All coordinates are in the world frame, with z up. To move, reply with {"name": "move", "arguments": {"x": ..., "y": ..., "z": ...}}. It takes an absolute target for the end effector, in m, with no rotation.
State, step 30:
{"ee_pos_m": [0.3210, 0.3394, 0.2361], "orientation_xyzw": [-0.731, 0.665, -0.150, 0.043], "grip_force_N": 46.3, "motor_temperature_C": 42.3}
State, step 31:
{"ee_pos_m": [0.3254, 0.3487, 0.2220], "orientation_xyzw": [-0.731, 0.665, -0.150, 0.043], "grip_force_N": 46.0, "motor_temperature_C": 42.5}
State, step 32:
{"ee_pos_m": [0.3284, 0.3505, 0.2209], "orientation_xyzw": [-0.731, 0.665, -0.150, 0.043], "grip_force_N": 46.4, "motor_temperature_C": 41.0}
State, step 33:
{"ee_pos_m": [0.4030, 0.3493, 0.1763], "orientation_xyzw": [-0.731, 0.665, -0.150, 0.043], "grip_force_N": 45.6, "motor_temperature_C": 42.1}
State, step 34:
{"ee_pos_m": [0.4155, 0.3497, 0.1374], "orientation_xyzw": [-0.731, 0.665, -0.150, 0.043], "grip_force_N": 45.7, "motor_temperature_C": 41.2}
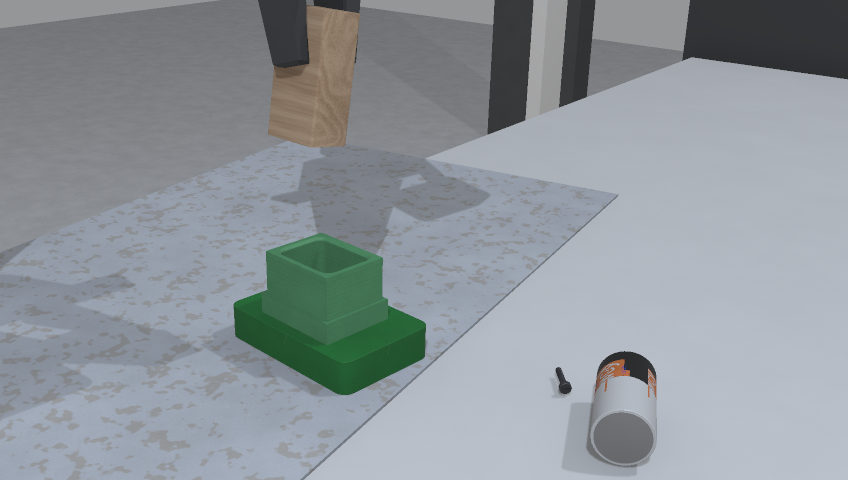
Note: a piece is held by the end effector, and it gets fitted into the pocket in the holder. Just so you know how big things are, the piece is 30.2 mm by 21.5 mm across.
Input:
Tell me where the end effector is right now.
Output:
[0.4155, 0.3497, 0.1374]
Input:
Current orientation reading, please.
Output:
[-0.731, 0.665, -0.150, 0.043]
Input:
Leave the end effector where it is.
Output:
{"name": "move", "arguments": {"x": 0.4155, "y": 0.3497, "z": 0.1374}}
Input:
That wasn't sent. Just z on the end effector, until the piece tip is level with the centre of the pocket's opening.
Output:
{"name": "move", "arguments": {"x": 0.4155, "y": 0.3497, "z": 0.0824}}
